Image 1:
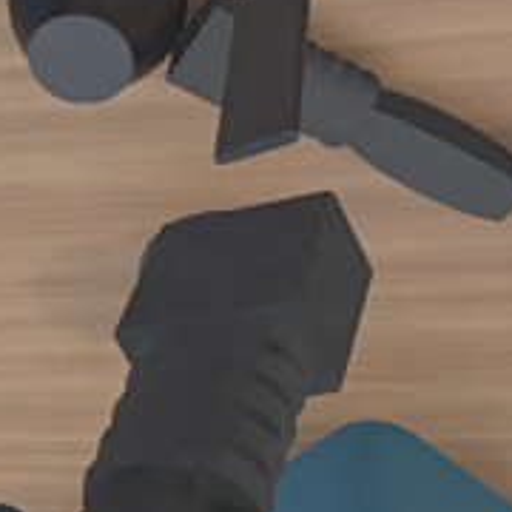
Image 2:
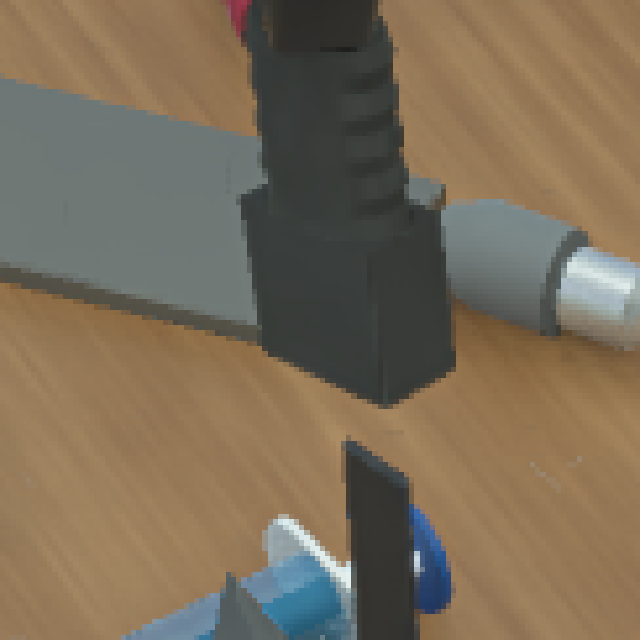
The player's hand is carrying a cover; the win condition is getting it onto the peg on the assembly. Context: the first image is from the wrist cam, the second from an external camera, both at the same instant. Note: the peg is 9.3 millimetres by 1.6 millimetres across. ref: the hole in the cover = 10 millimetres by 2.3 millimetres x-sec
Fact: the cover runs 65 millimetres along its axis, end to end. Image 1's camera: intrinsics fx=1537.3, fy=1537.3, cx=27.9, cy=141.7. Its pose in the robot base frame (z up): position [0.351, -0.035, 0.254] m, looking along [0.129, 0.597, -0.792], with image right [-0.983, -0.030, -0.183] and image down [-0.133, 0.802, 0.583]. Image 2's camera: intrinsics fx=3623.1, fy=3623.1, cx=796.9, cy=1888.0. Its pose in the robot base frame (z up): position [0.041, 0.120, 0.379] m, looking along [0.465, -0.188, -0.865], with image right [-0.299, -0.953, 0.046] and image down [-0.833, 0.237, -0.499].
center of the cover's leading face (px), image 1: (265, 248)
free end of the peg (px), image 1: (256, 150)
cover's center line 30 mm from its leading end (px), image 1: (179, 485)
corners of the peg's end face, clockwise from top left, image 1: (216, 159), (293, 135), (296, 141), (219, 165)
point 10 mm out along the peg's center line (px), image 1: (249, 212)
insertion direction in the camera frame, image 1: [0.18, -0.58, 0.79]
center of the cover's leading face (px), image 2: (359, 361)
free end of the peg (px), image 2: (375, 459)
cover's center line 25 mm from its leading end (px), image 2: (326, 106)
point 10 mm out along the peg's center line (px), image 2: (370, 375)
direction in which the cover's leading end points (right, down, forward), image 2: [0.03, 0.62, 0.78]
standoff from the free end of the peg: 13.3 mm
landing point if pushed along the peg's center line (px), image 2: (367, 473)
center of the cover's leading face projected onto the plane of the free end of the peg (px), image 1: (273, 164)
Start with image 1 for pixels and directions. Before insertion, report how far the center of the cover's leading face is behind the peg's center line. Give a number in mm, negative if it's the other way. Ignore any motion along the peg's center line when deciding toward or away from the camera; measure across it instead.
1.5
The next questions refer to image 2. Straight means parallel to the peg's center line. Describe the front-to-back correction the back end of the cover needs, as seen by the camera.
Leaning toward the camera
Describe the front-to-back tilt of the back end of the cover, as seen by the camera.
Leaning away from the camera
